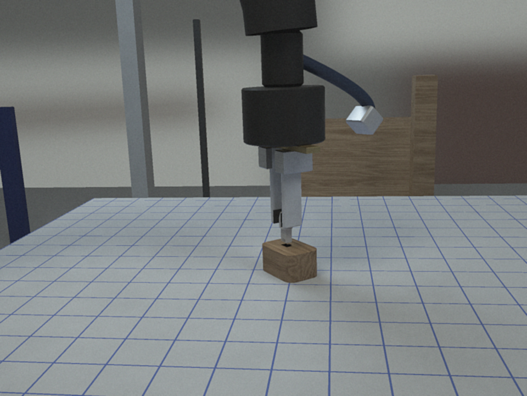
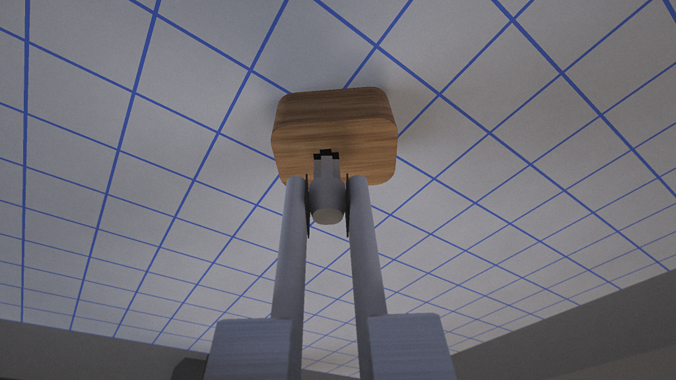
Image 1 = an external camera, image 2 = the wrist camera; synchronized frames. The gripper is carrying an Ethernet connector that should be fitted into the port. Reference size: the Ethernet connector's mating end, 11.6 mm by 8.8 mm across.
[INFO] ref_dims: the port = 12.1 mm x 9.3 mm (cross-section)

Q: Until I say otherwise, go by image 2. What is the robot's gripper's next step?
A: Turn the Ethernet connector 4.5° anticlockwise, as seen from its back end. Then push it straight in.
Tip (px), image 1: [286, 241]
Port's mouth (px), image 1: [286, 245]
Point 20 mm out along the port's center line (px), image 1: [285, 227]
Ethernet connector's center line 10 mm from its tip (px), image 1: [286, 232]
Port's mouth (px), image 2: [326, 158]
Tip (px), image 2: [326, 164]
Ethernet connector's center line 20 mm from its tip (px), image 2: [327, 195]
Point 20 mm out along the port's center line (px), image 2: [327, 187]
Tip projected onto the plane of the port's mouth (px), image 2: [326, 158]
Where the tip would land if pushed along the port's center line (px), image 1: [286, 245]
